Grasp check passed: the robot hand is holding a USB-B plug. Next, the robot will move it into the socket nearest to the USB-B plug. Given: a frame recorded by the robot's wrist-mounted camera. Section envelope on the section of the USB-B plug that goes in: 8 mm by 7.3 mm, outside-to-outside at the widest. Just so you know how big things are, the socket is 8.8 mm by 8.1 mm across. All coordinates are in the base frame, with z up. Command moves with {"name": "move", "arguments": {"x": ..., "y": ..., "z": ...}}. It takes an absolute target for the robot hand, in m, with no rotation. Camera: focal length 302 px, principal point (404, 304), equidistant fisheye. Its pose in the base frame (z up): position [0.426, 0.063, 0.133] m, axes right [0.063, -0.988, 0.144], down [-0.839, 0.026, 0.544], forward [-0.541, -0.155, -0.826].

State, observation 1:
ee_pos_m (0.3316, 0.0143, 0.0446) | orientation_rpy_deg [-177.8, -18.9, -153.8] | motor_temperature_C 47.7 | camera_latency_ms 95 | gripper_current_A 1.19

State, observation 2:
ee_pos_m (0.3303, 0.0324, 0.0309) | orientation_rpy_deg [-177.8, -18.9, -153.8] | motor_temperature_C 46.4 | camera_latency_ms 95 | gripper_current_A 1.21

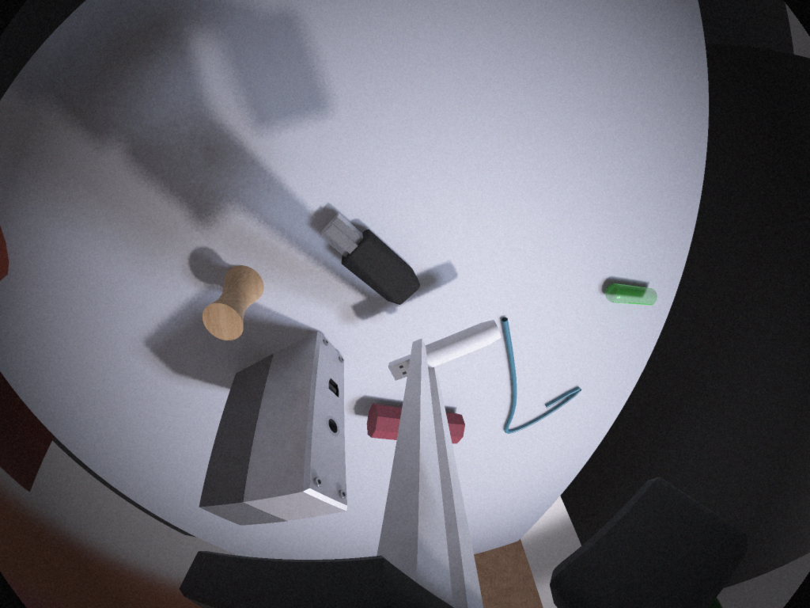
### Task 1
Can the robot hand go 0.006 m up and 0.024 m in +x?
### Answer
{"name": "move", "arguments": {"x": 0.3543, "y": 0.0324, "z": 0.0369}}
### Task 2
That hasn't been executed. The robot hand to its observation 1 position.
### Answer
{"name": "move", "arguments": {"x": 0.3316, "y": 0.0143, "z": 0.0446}}
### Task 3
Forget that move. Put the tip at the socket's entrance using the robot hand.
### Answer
{"name": "move", "arguments": {"x": 0.3176, "y": 0.0612, "z": 0.0289}}
